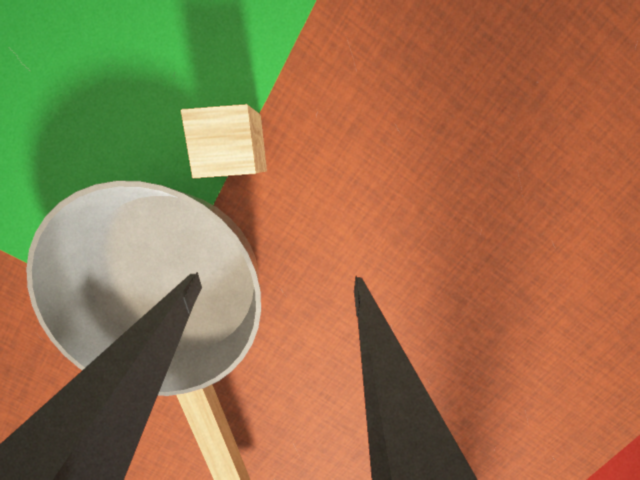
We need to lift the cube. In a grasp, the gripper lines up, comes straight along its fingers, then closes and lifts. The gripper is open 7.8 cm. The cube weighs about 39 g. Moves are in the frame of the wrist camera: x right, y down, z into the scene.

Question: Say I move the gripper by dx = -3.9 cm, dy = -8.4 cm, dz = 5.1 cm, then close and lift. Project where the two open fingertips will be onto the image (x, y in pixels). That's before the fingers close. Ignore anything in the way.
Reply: (172, 145) and (287, 147)

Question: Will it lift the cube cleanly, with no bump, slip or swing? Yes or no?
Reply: Yes

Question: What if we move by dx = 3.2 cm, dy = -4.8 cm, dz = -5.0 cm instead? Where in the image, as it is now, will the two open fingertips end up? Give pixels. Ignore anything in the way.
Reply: (233, 156) and (465, 161)
